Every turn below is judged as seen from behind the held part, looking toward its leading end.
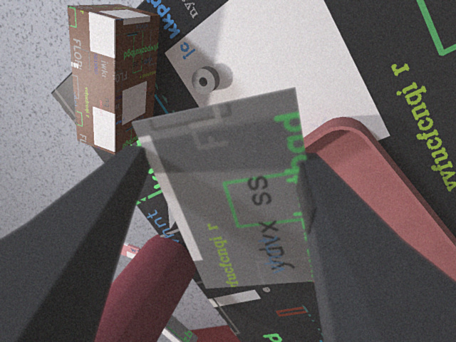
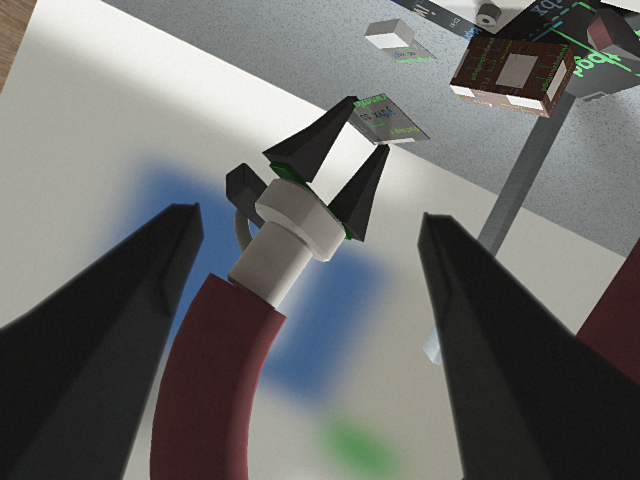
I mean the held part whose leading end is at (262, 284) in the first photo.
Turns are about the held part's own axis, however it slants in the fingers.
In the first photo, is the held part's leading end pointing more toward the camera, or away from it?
Away

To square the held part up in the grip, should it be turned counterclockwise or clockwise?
Counterclockwise
